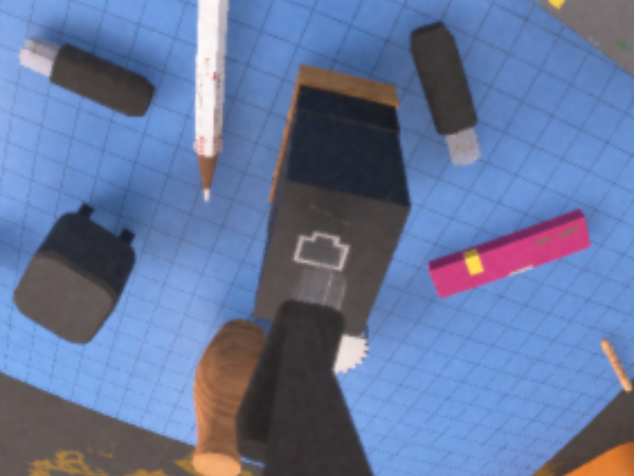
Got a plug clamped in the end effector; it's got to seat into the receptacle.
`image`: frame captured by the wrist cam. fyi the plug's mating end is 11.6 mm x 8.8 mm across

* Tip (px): (323, 279)
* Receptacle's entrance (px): (321, 253)
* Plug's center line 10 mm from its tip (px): (315, 305)
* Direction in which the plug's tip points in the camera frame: [0.27, -0.48, 0.84]
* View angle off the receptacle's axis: 37°
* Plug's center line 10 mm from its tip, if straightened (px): (322, 305)
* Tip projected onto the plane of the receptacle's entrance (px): (325, 253)
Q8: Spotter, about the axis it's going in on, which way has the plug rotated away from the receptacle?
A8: Counterclockwise
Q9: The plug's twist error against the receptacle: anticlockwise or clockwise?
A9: The twist error is anticlockwise.
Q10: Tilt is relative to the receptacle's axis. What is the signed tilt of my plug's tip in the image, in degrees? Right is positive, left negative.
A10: 10°
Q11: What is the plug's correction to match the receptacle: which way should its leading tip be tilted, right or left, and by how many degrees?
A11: Left, 10 degrees
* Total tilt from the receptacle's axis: 10°
